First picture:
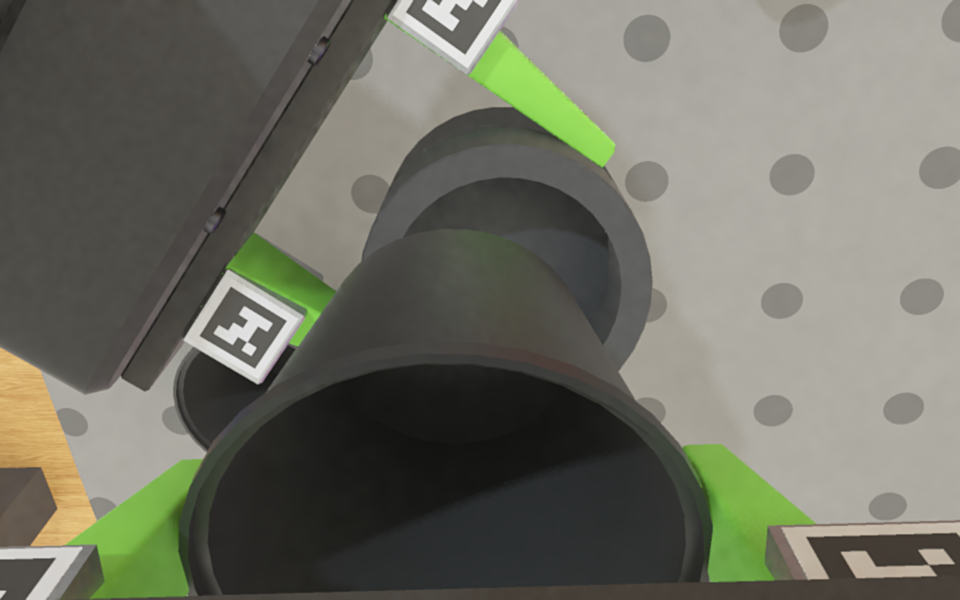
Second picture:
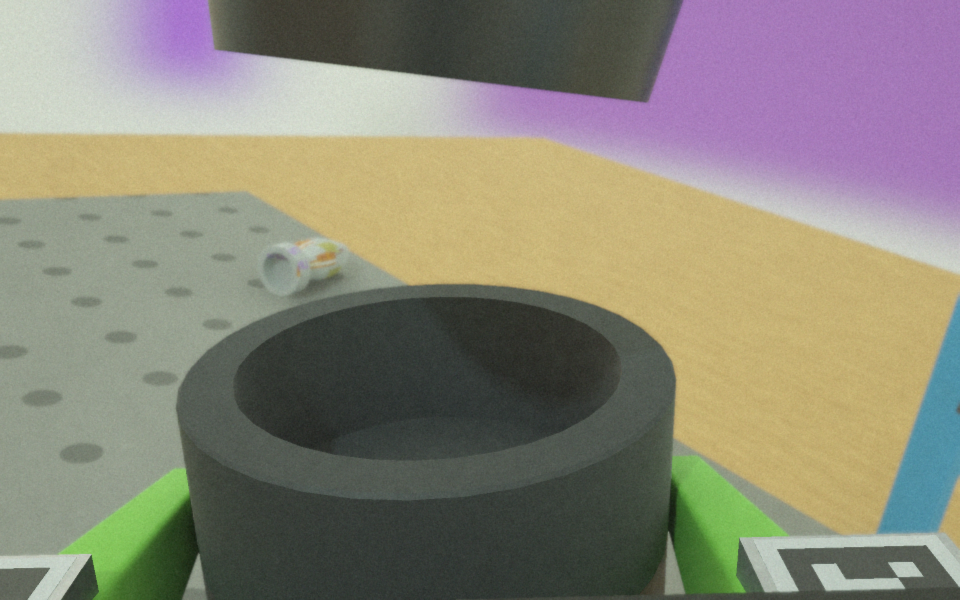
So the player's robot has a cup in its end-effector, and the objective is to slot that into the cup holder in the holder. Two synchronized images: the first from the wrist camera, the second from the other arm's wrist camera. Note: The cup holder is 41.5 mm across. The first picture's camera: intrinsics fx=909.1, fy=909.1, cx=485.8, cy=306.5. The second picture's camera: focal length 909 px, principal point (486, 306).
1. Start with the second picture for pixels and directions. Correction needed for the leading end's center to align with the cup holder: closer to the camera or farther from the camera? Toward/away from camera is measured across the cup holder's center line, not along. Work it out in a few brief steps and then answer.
The second picture: leading end at (435, 77), cup holder at (429, 362)
The first picture: leading end at (454, 344), cup holder at (505, 291)
Let g be the gap along the axis, d the offset away from the second picture's camera, and s the offset to the right in the second picture
s ≈ 1.9 mm
In the second picture it looks 25.1 mm out along the axis: 0.91 g + 0.41 d = 25.1
In the first picture it looks -7.8 mm across the axis (right is positive): 0.82 d - 0.57 s = -7.8
Solving: g = 31.3 mm, d = -8.2 mm
Final answer: farther
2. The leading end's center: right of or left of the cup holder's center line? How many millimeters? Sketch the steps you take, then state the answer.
Leading end at (435, 77), cup holder at (429, 362)
Gap along the axis ≈ 31.2 mm
Pushed straight in, it lands at (448, 395)
Its miss has a component of 18.0 px right
Scale that way ≈ 9.58 px/mm
Offset = 18.0 / 9.58 = 1.9 mm
Final answer: right, 1.9 mm
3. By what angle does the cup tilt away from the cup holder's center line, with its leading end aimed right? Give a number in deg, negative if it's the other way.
-9
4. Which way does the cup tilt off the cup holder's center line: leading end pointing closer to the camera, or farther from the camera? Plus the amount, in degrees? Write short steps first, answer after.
If it were straight, the cup would be seen about 83° from end-on
It's seen about 90° from end-on
Its back end leans 90 - 83 = 7° farther from the camera, so its leading end points closer to the camera
Final answer: closer, 7°
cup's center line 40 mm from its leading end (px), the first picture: (448, 547)
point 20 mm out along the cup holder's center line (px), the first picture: (507, 333)
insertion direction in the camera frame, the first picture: [0.00, -0.35, 0.94]
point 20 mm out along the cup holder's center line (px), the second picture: (420, 181)
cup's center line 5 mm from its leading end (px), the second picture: (441, 18)
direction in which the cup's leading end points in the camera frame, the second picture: [-0.12, 0.96, 0.24]
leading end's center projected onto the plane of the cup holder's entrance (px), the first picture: (460, 277)
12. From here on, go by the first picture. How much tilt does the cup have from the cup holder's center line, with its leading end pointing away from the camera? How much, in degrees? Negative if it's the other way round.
-11
